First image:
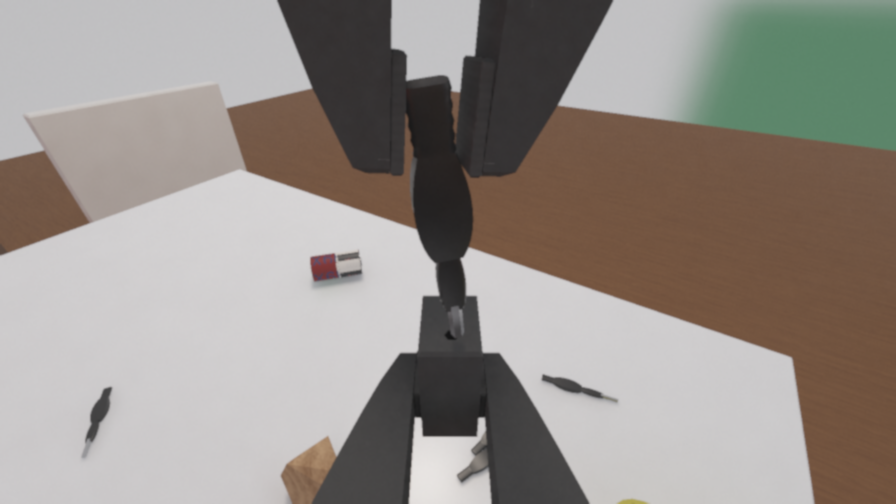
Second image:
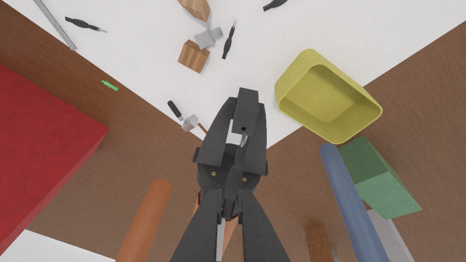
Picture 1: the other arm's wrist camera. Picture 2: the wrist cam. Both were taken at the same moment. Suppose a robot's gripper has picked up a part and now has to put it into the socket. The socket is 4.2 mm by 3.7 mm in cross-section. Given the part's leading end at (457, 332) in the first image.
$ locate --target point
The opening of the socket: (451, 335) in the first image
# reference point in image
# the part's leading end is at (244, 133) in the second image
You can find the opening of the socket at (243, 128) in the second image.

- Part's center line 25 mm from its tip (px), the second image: (239, 158)

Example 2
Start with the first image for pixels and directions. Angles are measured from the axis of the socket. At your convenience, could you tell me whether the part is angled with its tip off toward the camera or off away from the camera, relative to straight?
Away

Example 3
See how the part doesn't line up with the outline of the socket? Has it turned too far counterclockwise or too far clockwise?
counterclockwise

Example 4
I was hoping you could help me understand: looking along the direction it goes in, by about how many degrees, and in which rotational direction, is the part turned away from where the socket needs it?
10° counterclockwise
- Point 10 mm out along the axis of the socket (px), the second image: (243, 136)

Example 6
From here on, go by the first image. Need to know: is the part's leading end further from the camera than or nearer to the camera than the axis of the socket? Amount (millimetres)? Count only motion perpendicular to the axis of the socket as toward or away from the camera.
Nearer, 2.2 mm
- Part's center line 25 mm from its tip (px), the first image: (450, 275)

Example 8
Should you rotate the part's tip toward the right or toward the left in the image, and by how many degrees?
Toward the left, 4°
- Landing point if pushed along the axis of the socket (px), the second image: (244, 131)

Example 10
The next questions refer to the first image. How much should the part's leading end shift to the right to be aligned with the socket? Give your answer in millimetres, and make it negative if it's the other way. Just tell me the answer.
-1.6

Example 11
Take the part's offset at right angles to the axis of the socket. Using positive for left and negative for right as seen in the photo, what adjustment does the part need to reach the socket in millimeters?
+1.6 mm
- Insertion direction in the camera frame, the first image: [0.00, 0.84, 0.55]
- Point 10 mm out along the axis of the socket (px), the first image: (451, 308)
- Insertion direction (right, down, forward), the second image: [0.08, -0.60, 0.80]
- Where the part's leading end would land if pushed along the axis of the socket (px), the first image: (457, 340)
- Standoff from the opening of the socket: 3.1 mm
